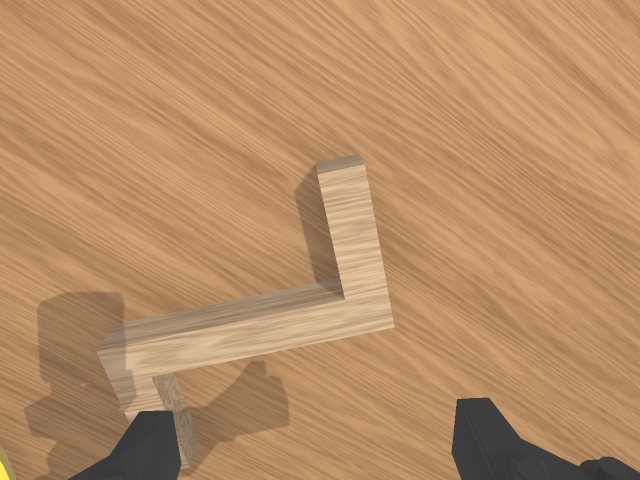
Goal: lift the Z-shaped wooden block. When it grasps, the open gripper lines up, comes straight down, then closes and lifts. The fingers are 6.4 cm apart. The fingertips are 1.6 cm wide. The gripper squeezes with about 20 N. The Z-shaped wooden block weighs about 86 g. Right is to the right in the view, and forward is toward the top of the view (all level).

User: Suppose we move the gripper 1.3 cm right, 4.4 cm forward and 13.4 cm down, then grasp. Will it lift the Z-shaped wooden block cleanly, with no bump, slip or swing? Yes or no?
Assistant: No

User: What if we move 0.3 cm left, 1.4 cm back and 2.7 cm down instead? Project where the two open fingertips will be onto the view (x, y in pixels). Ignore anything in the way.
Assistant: (194, 404) and (410, 395)

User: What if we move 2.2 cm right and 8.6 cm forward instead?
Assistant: (256, 27) and (638, 18)
